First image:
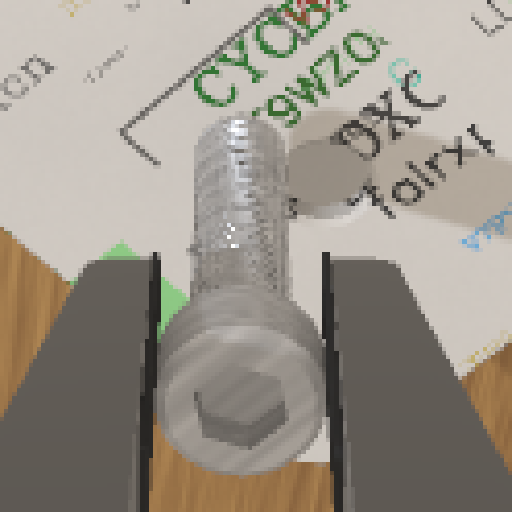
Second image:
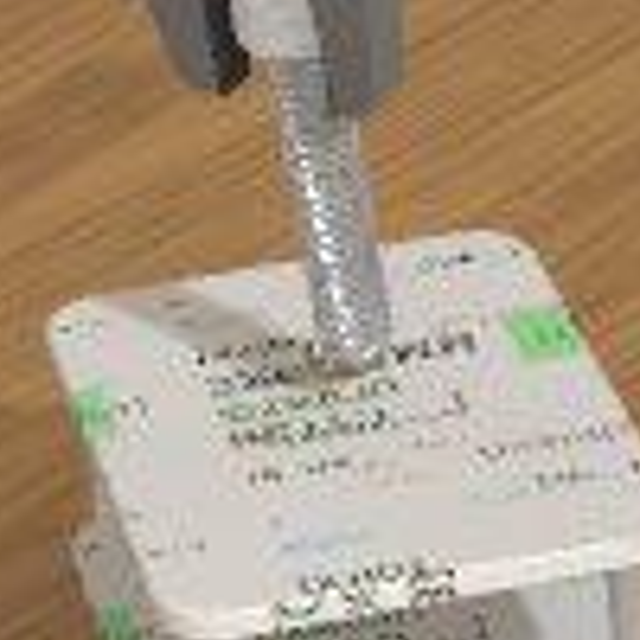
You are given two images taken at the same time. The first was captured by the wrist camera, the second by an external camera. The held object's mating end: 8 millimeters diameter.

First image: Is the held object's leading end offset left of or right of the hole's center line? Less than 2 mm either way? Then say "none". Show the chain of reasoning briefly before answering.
Tip at (241, 153), hole at (324, 184)
Gap along the axis ≈ 7.1 mm
Pushed straight in, it lands at (240, 111)
Its miss has a component of 81.2 px left
Scale that way ≈ 11.06 px/mm
Offset = 81.2 / 11.06 = 7.3 mm
So: left
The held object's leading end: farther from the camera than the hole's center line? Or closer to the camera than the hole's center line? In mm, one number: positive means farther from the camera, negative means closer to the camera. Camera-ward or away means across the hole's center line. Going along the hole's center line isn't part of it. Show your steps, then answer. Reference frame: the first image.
The first image: tip at (241, 153), hole at (324, 184)
The second image: tip at (356, 340), hole at (338, 359)
Let g be the gap along the axis, d the offset away from the first image's camera, and s the offset to the right in the first image
s ≈ -7.3 mm
In the first image it looks -3.2 mm out along the axis: 0.54 g + 0.84 d + 0.02 s = -3.2
In the second image it looks 1.7 mm out along the axis: 0.9 g + 0.37 d + 0.23 s = 1.7
Solving: g = 7.1 mm, d = -8.2 mm
So: -8.2
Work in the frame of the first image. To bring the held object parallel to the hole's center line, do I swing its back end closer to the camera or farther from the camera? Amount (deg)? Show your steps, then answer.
Tip at (241, 153)
30 mm back along its center line: (241, 315)
If it were straight, that would be at (244, 358)
The difference has a component of 41.9 px closer to the camera
At about 10.58 px/mm, that's 41.9 / 10.58 = 4.0 mm
Its back end leans asin(4.0 / 30) = 8° that way, so its tip points farther from the camera
So: farther, 8°
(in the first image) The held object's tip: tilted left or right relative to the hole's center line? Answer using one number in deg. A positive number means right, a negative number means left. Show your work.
Tip at (241, 153)
30 mm back along its center line: (241, 315)
If it were straight, that would be at (244, 358)
The difference has a component of 1.4 px left
At about 13.03 px/mm, that's 1.4 / 13.03 = 0.1 mm
Its back end leans asin(0.1 / 30) = 0° that way
So: 0
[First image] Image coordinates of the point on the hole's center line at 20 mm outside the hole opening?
(333, 311)
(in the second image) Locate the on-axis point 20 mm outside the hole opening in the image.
(320, 183)
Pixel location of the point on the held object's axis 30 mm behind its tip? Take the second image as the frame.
(310, 87)
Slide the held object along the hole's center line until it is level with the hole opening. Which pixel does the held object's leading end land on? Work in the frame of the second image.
(363, 403)
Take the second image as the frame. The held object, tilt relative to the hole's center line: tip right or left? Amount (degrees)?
right, 4°
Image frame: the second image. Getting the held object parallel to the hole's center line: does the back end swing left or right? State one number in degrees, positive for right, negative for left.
4
